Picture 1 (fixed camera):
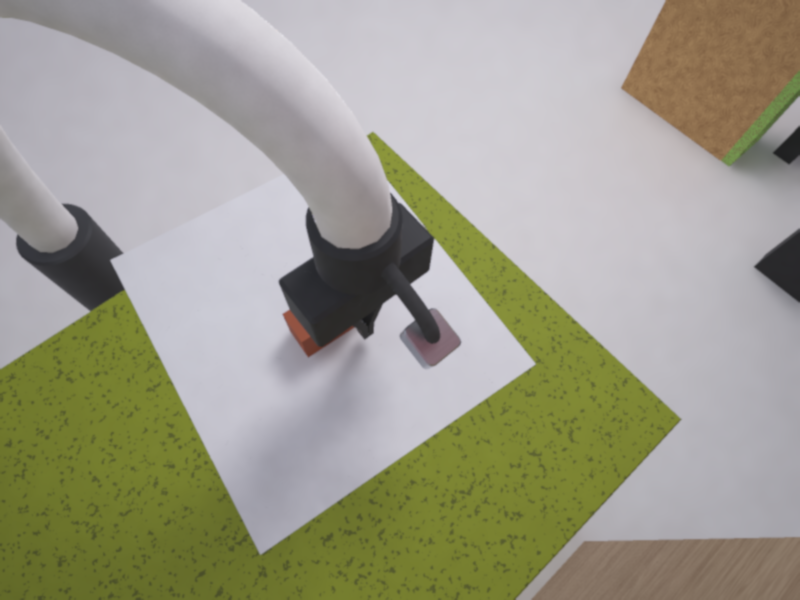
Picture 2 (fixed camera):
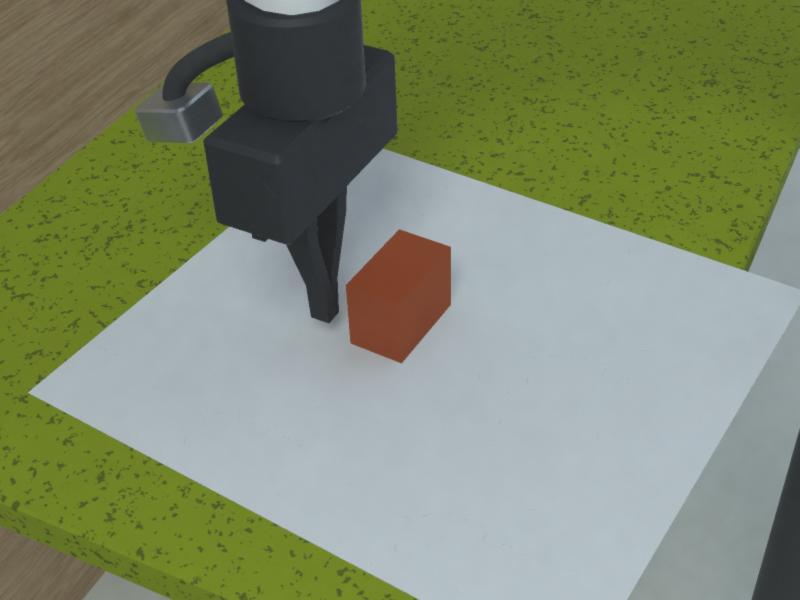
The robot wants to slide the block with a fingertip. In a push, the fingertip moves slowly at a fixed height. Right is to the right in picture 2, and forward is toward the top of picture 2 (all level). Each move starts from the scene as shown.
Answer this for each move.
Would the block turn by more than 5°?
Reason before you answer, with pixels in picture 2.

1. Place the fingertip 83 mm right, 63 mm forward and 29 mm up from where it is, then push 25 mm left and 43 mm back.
Center of mass: [400, 295]
Path: [446, 220] to [409, 259]
The line of the push goes through the center of mass.
That leaves almost no lever to turn it.
Answer: No

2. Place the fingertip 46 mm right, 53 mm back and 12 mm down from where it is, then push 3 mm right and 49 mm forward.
Center of mass: [400, 295]
Path: [393, 380] to [398, 329]
Looking along the push, its line passes 1 mm left of the center of mass.
That leaves almost no lever to turn it.
Answer: No
